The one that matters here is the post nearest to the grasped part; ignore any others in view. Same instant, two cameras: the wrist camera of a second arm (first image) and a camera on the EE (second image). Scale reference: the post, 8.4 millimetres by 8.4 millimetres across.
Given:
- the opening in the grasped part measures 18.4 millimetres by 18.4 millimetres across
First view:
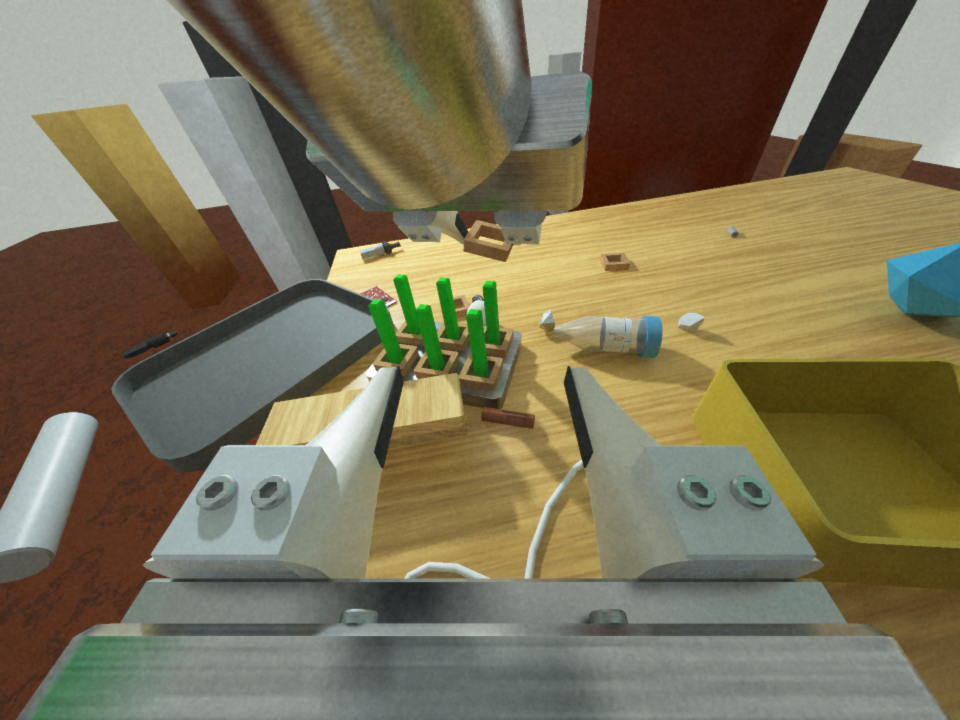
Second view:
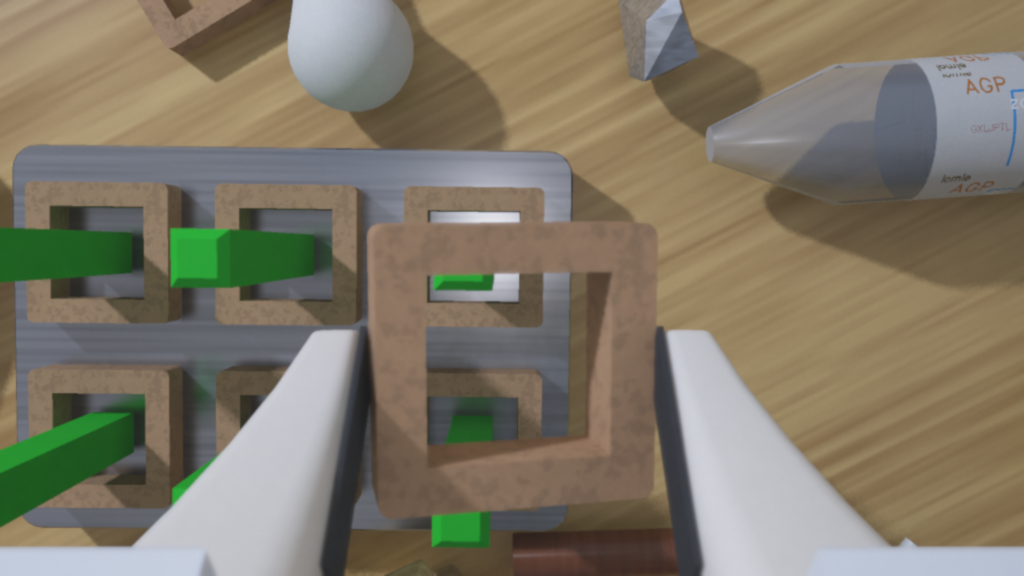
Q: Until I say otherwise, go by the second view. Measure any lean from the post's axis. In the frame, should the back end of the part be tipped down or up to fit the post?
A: up
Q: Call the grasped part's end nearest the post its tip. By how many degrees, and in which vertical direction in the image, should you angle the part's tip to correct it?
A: 3° down
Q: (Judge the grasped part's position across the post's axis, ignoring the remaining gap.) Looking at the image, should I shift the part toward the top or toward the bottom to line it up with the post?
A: Shift it toward the top of the image.
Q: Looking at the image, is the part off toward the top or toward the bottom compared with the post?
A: It's off toward the bottom of the image.
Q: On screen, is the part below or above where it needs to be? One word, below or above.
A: below
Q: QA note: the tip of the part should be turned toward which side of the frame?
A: Right
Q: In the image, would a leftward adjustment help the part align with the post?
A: Yes
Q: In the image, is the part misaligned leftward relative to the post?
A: No
